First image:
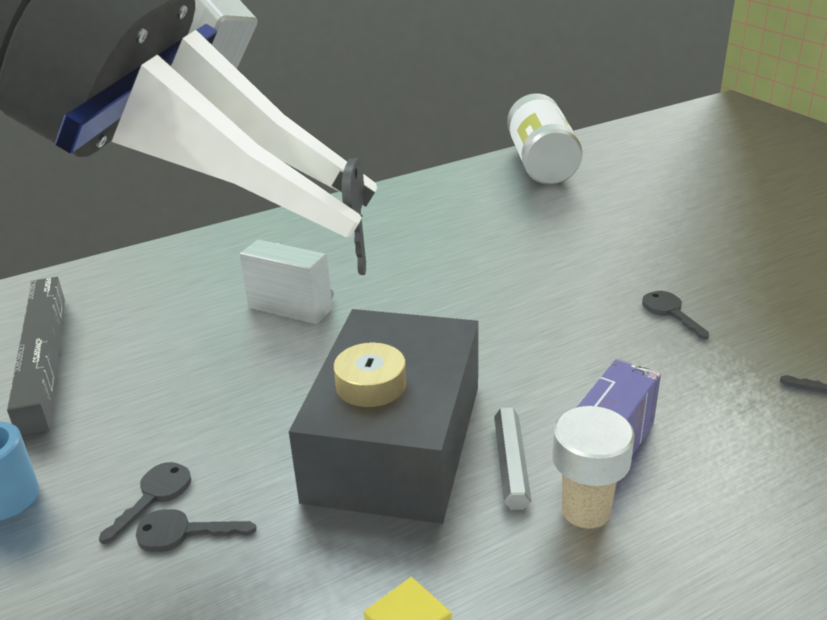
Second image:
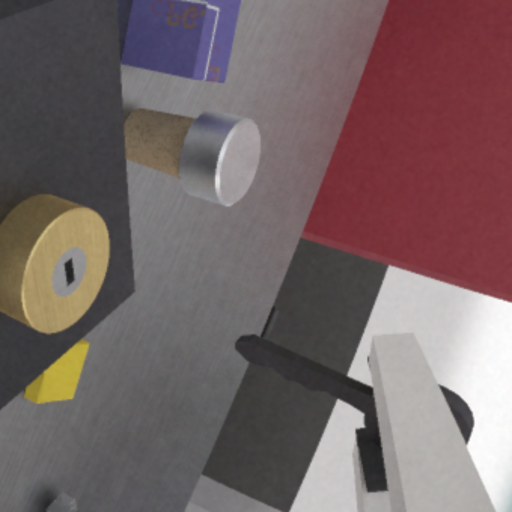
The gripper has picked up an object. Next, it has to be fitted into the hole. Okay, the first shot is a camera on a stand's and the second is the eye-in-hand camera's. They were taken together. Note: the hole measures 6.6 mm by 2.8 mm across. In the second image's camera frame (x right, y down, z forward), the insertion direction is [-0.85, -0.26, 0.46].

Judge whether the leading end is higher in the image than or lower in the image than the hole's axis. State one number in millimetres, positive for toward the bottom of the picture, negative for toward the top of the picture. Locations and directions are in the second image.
0

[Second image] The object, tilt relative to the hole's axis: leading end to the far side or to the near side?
near side

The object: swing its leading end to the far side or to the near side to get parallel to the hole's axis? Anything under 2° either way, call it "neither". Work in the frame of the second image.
far side

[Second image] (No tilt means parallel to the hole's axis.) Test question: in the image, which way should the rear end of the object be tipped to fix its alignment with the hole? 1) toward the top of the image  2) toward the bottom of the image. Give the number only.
1

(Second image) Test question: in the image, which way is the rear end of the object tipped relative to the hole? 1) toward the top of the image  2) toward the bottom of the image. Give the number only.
2
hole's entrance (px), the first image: (369, 362)
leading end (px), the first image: (362, 273)
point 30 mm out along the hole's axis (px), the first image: (364, 303)
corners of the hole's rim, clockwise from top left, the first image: (368, 357), (374, 358), (370, 367), (364, 366)
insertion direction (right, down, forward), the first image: [0.03, 0.84, 0.53]
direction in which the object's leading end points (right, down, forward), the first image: [0.05, 0.80, 0.60]
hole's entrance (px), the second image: (69, 272)
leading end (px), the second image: (237, 342)
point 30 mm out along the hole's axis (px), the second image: (178, 317)
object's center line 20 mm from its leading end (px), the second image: (327, 383)
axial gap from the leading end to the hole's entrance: 44 mm
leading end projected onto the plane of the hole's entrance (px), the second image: (69, 272)
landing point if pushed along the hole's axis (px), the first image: (369, 362)

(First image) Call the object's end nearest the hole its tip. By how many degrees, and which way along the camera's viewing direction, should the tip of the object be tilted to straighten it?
5° toward the camera

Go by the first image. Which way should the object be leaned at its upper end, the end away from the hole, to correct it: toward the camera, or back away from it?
Back away from it

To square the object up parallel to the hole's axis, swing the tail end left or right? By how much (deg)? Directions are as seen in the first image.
right, 2°

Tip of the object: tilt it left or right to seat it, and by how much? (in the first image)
Left by 2°
